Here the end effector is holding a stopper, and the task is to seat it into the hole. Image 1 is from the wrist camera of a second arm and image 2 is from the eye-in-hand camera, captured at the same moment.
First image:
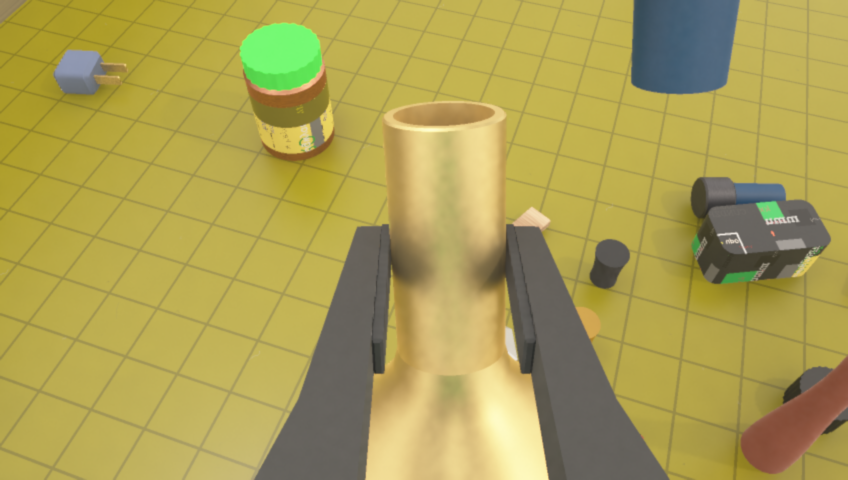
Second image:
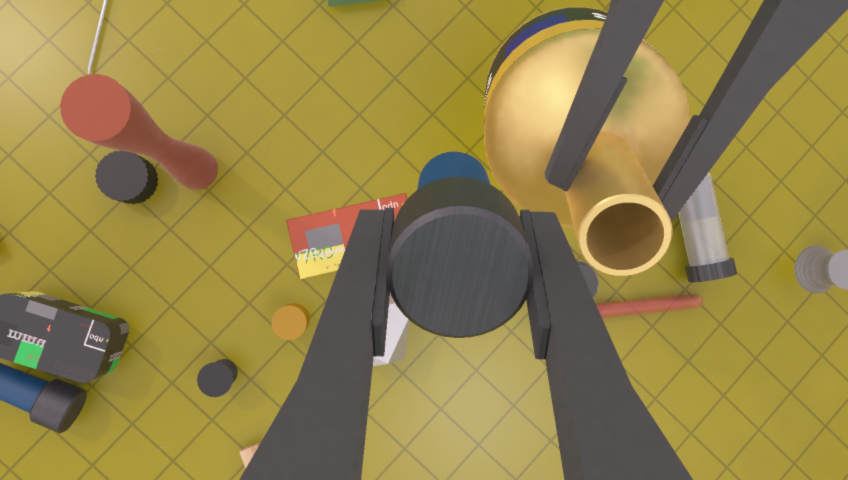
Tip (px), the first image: [677, 80]
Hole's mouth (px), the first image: [443, 113]
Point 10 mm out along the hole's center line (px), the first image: [441, 54]
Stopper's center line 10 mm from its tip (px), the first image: [683, 22]
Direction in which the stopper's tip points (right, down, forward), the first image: [0.08, 0.88, 0.47]
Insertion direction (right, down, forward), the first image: [0.04, 0.92, 0.40]
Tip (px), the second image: [453, 185]
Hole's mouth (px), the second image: [624, 237]
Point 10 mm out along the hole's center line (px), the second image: [632, 257]
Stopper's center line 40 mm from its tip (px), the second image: [458, 260]
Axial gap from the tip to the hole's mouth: 3.0 mm
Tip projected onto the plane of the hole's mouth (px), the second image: [454, 181]
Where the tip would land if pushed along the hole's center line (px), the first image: [676, 97]
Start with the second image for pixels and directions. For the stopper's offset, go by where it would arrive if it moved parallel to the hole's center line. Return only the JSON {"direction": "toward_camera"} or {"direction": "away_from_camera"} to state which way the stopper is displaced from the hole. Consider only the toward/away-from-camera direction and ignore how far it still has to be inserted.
{"direction": "toward_camera"}
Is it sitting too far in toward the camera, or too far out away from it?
Too far in toward the camera
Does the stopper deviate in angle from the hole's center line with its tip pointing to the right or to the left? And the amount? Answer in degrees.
Left, 5°
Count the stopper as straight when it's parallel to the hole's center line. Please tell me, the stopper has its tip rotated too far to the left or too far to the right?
Too far to the left.
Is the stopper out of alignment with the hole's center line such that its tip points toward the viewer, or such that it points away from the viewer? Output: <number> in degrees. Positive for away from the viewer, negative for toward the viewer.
+3
